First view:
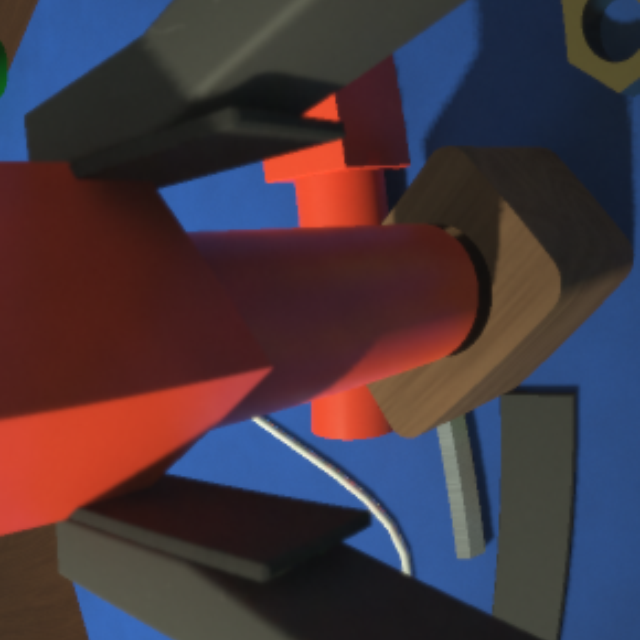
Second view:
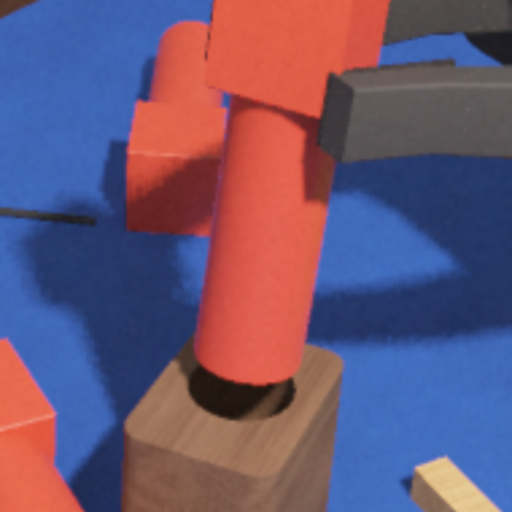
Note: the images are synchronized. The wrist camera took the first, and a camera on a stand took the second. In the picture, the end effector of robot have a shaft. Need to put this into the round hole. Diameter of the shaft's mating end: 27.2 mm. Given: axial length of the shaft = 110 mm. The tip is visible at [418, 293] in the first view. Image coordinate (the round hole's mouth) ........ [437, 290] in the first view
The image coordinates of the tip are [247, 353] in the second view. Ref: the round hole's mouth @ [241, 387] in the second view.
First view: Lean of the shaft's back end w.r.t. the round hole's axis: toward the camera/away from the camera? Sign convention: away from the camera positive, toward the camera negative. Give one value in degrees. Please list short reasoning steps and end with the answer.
If it were straight, the shaft would be seen about 35° from end-on
It's seen about 29° from end-on
Its back end leans 35 - 29 = 6° toward the camera, so its tip points away from the camera
Answer: -6
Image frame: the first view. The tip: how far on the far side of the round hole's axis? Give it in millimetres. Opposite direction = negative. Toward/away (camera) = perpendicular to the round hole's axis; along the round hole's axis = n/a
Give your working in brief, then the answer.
The first view: tip at [418, 293], round hole at [437, 290]
The second view: tip at [247, 353], round hole at [241, 387]
Let g be the gap along the axis, d the offset away from the first view's camera, and s the offset downward in the first view
s ≈ -0.5 mm
In the first view it looks 4.0 mm out along the axis: 0.55 g + 0.83 d = 4.0
In the second view it looks 8.3 mm out along the axis: 0.79 g - 0.4 d - 0.46 s = 8.3
Solving: g = 9.5 mm, d = -1.5 mm
Answer: -1.5
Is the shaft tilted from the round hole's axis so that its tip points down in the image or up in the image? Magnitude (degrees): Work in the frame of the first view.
1° down
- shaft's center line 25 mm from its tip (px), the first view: [353, 305]
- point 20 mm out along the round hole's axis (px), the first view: [383, 304]
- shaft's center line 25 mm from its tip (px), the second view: [261, 266]
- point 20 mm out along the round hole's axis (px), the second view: [246, 321]
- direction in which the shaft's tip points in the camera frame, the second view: [-0.15, 0.91, 0.38]
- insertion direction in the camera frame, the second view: [-0.08, 0.88, 0.47]
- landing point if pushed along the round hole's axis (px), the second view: [245, 384]
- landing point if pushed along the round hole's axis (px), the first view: [442, 287]
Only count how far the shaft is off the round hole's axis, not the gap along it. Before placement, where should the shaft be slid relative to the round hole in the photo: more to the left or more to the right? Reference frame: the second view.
It should be slid more to the left.
